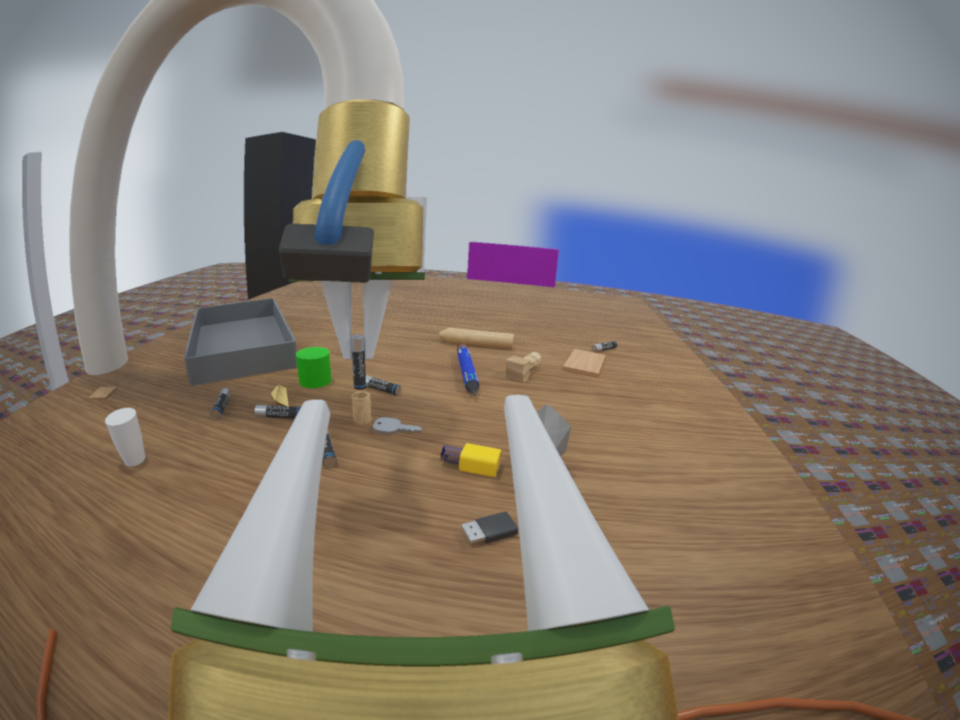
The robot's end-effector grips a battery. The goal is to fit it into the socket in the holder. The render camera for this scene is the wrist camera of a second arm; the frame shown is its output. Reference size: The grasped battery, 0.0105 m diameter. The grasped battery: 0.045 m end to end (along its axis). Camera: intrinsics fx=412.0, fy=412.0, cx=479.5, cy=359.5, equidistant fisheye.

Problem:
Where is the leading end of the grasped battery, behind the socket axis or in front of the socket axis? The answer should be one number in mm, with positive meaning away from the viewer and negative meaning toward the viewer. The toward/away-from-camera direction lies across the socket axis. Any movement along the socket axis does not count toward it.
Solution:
0.0

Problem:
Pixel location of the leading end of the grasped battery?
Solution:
[360, 387]

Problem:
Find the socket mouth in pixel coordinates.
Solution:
[360, 395]

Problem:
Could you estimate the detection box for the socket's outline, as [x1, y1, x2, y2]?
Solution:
[354, 392, 367, 398]

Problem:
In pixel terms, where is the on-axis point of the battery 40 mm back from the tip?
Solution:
[357, 341]

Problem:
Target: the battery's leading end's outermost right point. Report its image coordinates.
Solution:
[366, 387]

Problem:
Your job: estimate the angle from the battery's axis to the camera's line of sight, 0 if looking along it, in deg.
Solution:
65 degrees

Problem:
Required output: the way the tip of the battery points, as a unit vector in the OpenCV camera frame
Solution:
[-0.06, 0.93, 0.36]

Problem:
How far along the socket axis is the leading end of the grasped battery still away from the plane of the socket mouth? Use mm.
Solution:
7.0 mm

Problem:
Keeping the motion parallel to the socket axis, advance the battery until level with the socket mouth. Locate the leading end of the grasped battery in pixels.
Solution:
[360, 395]
